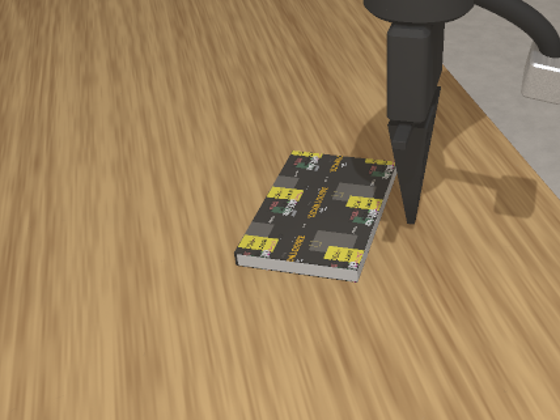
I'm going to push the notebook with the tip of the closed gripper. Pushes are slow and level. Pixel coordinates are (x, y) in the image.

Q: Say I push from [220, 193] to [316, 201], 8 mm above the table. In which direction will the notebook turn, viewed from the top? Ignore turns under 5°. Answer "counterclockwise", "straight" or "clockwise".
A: clockwise
